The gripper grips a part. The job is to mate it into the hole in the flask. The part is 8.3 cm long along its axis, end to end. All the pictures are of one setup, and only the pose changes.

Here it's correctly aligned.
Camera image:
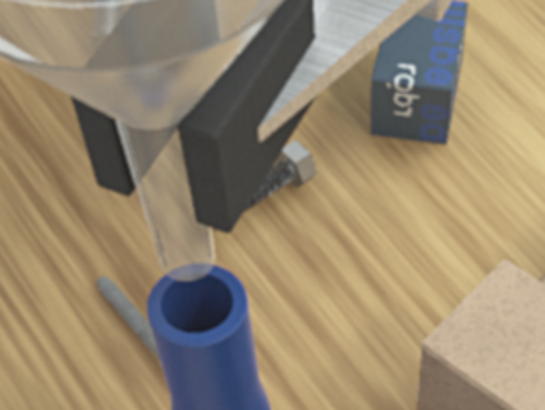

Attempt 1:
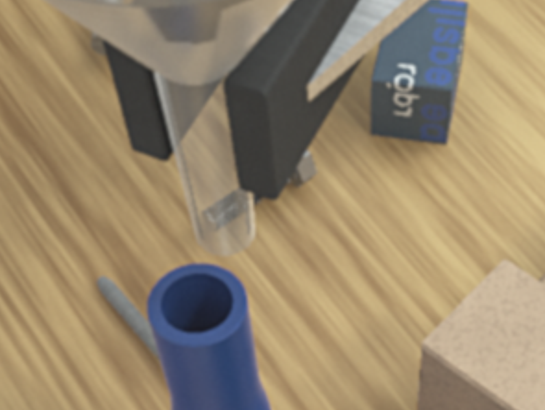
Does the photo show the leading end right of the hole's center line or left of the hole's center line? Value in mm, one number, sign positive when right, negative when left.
7.5

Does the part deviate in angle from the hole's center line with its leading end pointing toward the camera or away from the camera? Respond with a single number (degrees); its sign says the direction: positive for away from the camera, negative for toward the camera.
0

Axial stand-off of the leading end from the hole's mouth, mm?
29.3 mm

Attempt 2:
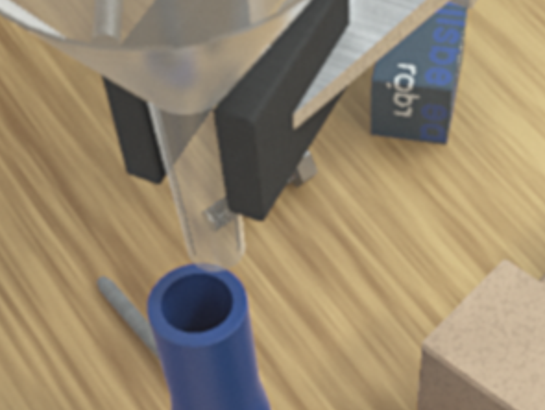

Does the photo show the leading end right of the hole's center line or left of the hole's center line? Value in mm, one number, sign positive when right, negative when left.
5.6

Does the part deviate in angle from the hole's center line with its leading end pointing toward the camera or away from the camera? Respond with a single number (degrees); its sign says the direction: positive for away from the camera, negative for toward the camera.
0

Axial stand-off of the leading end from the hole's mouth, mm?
19.0 mm

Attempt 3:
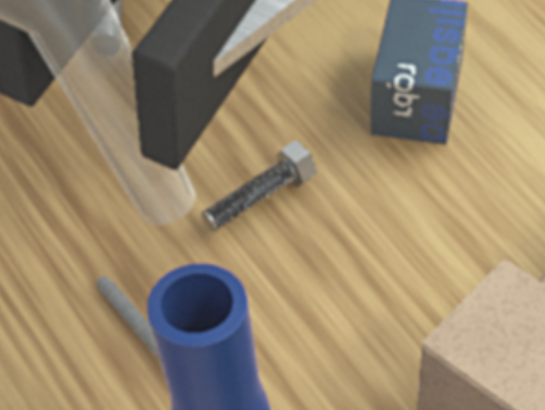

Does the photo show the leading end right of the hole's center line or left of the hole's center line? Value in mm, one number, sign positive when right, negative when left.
-1.4

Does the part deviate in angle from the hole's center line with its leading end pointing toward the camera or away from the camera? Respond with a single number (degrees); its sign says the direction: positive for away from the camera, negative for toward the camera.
-9

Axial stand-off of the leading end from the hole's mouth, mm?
29.8 mm

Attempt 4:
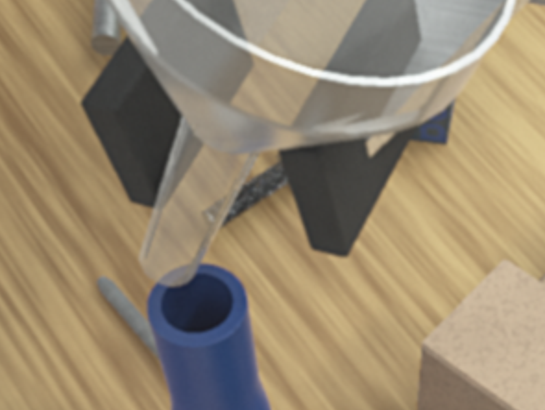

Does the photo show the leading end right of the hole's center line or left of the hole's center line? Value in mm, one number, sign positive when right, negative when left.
-3.5

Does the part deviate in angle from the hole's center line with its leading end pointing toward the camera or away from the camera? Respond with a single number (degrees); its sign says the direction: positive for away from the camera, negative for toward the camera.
9

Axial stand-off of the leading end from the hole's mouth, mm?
21.1 mm

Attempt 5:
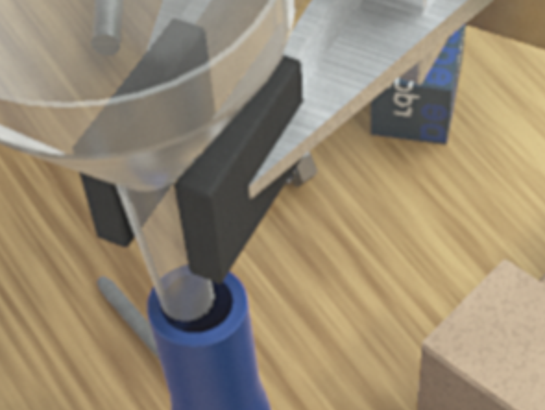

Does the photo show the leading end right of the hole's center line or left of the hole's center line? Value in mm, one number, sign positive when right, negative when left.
-1.7

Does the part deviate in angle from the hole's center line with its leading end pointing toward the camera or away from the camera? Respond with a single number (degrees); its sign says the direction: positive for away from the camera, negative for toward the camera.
1

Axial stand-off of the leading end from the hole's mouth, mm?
0.3 mm

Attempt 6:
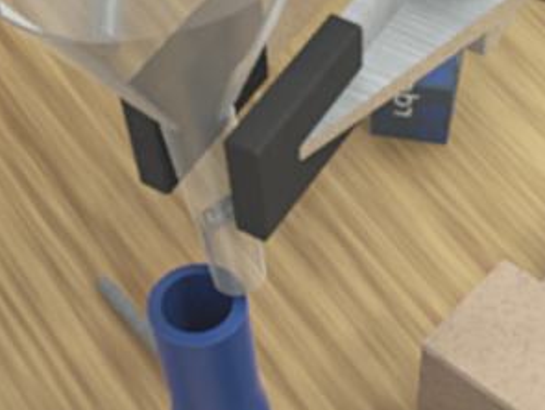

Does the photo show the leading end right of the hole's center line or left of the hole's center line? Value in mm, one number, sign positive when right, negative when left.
9.3

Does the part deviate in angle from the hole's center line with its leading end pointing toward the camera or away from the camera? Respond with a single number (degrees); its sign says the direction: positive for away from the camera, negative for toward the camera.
-9

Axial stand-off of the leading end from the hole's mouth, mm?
1.8 mm

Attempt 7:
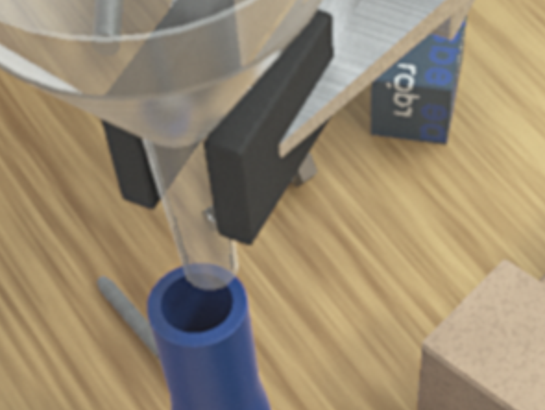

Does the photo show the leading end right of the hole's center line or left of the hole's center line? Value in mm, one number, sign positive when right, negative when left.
4.1

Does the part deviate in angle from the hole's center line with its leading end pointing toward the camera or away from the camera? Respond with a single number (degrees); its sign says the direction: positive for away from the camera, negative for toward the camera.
0

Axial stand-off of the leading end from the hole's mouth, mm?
8.5 mm
